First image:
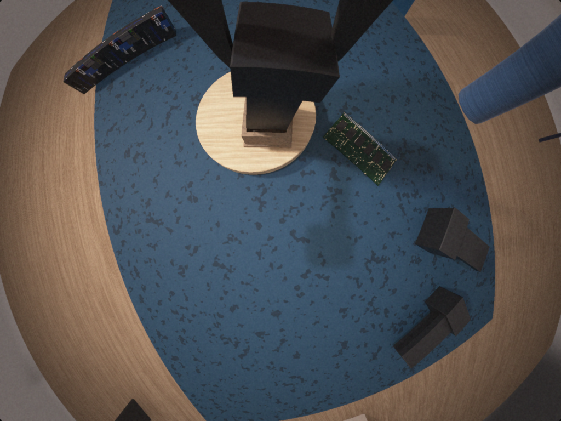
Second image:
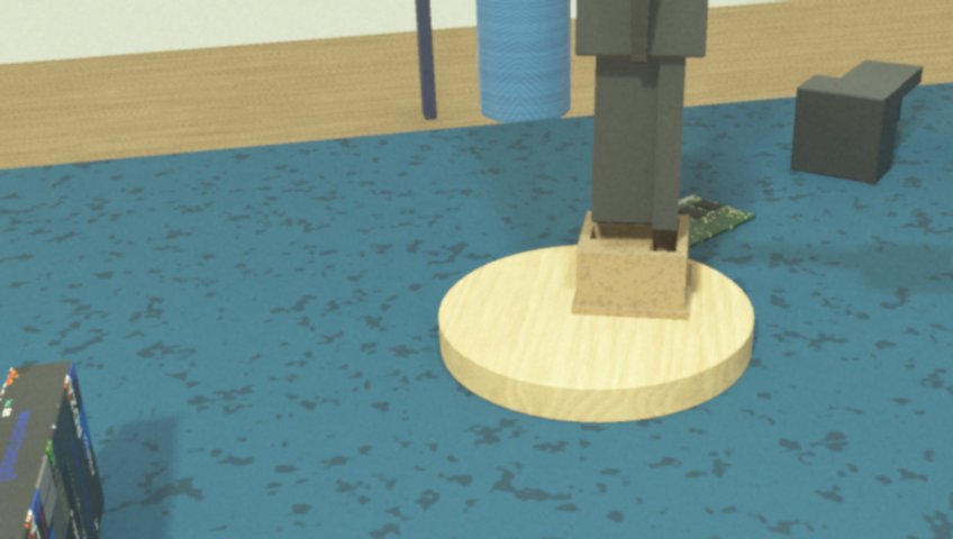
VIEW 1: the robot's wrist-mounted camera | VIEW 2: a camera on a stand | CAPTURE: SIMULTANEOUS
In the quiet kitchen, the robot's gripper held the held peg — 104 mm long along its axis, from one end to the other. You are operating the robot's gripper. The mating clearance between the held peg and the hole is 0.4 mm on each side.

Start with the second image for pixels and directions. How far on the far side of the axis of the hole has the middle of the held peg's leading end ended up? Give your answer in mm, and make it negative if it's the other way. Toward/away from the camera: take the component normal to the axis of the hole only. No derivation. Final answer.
-0.2
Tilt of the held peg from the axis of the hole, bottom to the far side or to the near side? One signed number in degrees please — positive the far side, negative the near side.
-8.7
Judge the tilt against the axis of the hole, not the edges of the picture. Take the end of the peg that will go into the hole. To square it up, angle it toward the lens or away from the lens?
Away from the lens
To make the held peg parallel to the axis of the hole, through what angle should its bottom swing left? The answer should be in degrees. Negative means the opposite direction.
-1.2
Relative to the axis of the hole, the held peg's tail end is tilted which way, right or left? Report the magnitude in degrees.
1.2° right
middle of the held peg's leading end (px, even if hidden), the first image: (266, 111)
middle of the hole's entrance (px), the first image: (267, 114)
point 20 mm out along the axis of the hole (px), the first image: (265, 104)
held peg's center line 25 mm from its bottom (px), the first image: (269, 99)
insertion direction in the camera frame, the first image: [0.00, 0.00, 1.00]
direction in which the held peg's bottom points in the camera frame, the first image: [-0.15, -0.02, 0.99]
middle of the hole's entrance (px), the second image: (634, 232)
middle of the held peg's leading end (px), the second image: (634, 220)
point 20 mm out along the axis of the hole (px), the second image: (635, 189)
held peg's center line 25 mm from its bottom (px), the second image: (636, 163)
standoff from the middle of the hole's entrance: 5.8 mm
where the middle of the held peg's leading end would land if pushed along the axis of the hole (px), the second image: (634, 233)
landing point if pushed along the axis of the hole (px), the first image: (267, 114)
